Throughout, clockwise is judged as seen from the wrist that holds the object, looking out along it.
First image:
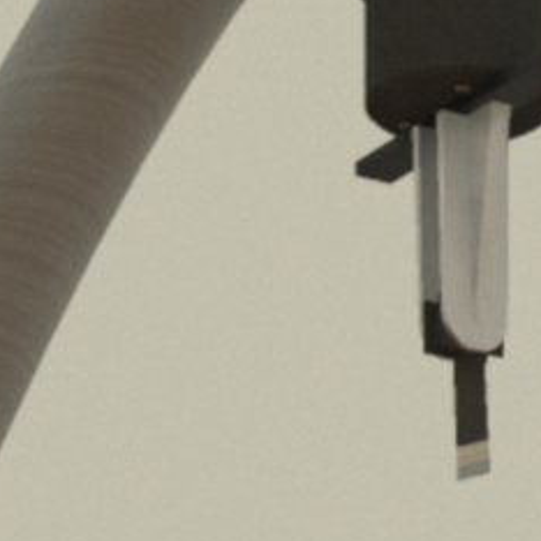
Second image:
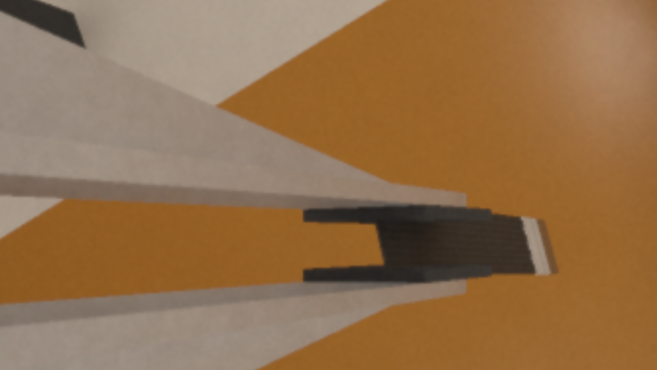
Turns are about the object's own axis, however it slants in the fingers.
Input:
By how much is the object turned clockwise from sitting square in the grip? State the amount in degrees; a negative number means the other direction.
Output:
-18
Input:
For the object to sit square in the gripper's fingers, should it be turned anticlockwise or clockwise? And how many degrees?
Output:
18 degrees clockwise
